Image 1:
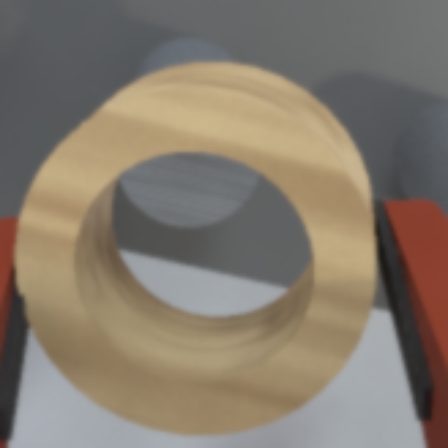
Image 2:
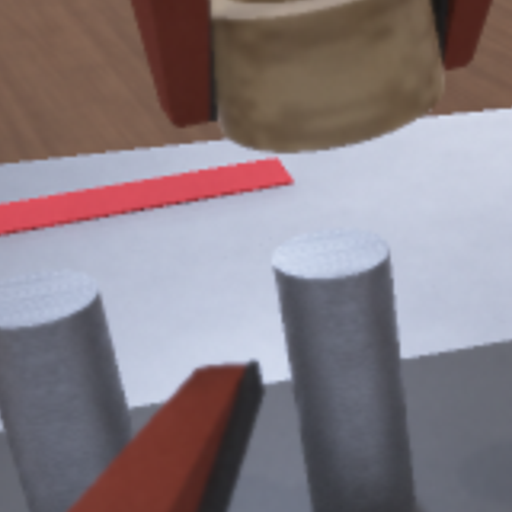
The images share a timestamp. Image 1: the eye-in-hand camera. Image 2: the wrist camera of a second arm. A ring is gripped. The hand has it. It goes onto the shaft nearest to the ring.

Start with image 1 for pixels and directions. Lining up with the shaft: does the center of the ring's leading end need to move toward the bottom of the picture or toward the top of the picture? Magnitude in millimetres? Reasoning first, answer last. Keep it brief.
Leading end at (215, 217), shaft at (188, 156)
Gap along the axis ≈ 27.5 mm
Pushed straight on, it lands at (211, 169)
Its miss has a component of 12.6 px toward the bottom of the picture
Scale that way ≈ 6.84 px/mm
Offset = 12.6 / 6.84 = 1.8 mm
Final answer: up, 1.8 mm
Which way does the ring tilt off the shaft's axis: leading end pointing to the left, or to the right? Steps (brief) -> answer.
Leading end at (215, 217)
20 mm back along its center line: (195, 265)
If it were straight, that would be at (218, 265)
The difference has a component of 23.3 px to the left
At about 9.4 px/mm, that's 23.3 / 9.4 = 2.5 mm
Its rear end leans asin(2.5 / 20) = 7° that way, so its leading end points to the right
Final answer: right
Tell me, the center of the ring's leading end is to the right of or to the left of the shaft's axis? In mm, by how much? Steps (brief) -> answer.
Leading end at (215, 217), shaft at (188, 156)
Gap along the axis ≈ 27.5 mm
Pushed straight on, it lands at (211, 169)
Its miss has a component of 22.8 px to the right
Scale that way ≈ 7.03 px/mm
Offset = 22.8 / 7.03 = 3.2 mm
Final answer: right, 3.2 mm
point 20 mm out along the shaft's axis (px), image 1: (188, 189)
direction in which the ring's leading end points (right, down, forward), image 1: [0.09, -0.28, 0.96]
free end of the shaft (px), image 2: (331, 252)
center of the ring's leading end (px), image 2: (334, 103)
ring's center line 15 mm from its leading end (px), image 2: (312, 16)
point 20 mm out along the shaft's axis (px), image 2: (317, 146)
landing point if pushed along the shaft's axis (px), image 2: (352, 251)
